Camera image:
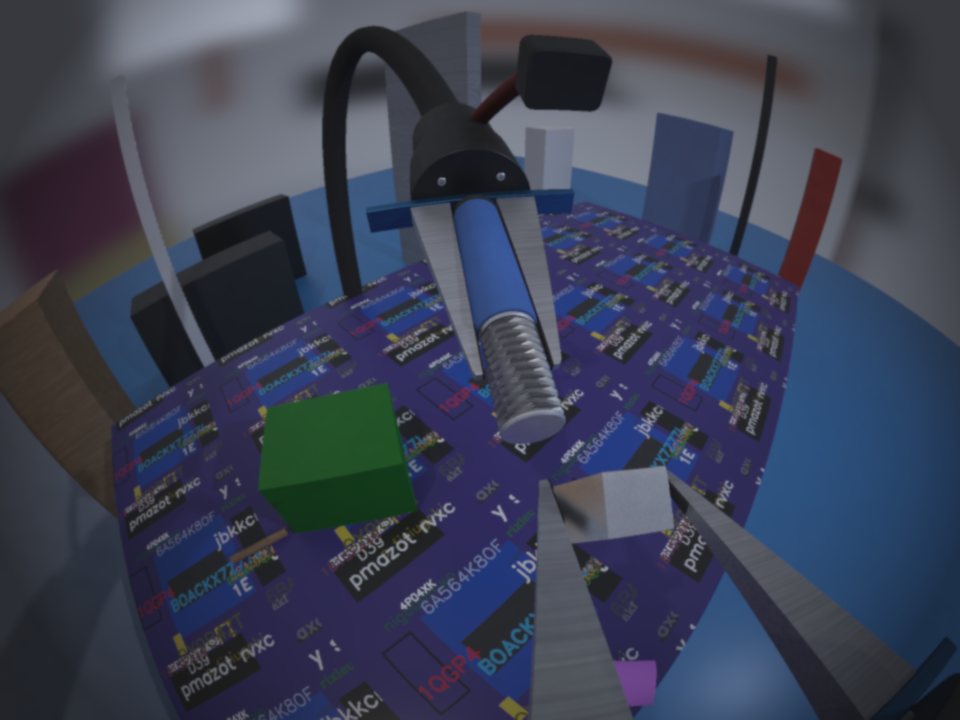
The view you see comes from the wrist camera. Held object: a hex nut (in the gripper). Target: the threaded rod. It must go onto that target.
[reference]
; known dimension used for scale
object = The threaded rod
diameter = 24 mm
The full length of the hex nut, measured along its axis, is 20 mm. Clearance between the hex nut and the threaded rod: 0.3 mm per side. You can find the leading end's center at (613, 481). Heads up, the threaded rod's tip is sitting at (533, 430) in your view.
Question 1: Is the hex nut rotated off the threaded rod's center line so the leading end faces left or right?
Right
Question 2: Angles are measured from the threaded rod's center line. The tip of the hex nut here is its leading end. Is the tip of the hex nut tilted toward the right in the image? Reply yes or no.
yes
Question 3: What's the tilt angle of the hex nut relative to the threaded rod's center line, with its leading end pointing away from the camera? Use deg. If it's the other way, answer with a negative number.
-5
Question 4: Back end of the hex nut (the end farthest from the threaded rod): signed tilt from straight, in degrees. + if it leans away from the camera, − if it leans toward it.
5°
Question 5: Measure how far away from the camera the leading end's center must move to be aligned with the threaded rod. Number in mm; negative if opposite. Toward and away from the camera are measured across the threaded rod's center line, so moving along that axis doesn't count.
-17
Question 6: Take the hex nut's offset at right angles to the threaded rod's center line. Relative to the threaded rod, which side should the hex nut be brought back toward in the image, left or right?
Left
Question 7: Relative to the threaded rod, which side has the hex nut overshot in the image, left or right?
Right
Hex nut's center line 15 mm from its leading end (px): (618, 522)
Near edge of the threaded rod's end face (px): (526, 417)
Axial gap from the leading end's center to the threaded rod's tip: 21 mm
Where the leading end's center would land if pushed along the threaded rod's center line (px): (597, 429)
